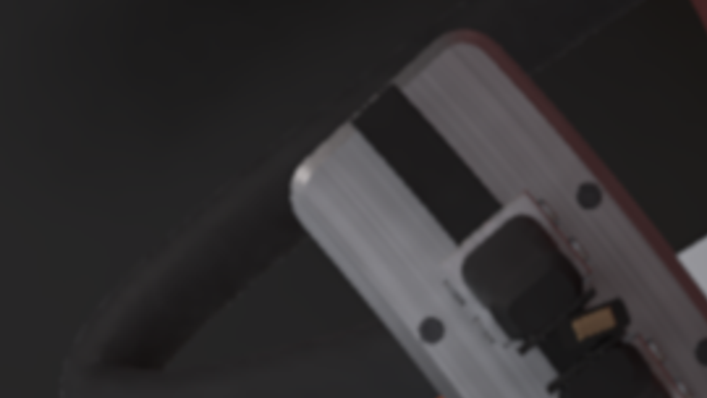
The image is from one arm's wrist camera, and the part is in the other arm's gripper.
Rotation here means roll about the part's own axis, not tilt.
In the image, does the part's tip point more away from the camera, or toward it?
toward
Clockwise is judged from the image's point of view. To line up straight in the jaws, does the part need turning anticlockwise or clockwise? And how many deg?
anticlockwise, 17°
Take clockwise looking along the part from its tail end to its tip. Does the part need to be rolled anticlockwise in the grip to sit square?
no
